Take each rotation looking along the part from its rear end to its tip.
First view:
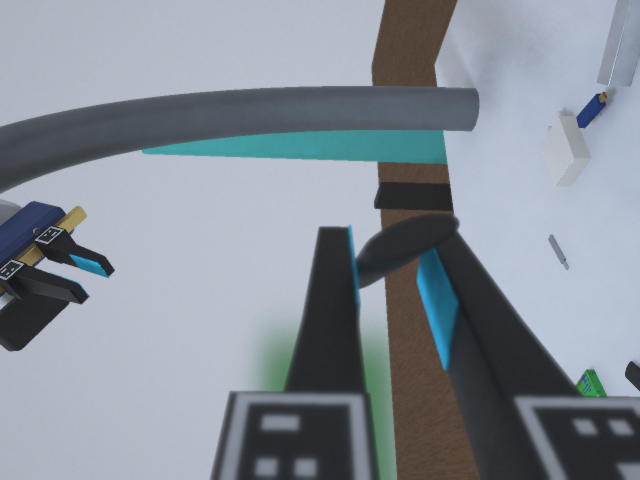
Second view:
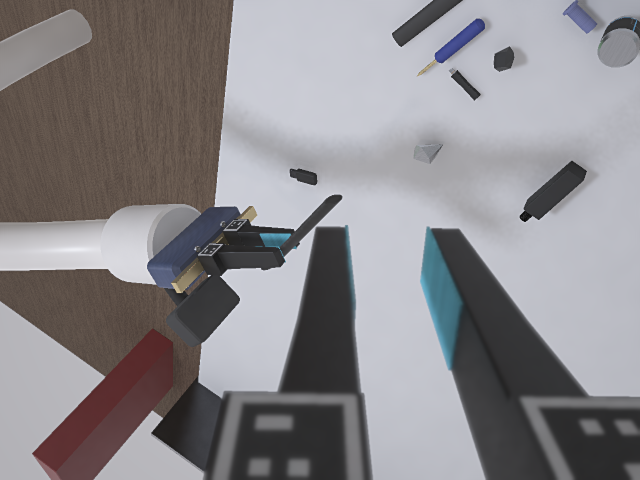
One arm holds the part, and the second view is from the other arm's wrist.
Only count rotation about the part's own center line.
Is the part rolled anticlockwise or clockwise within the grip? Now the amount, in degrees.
anticlockwise, 20°
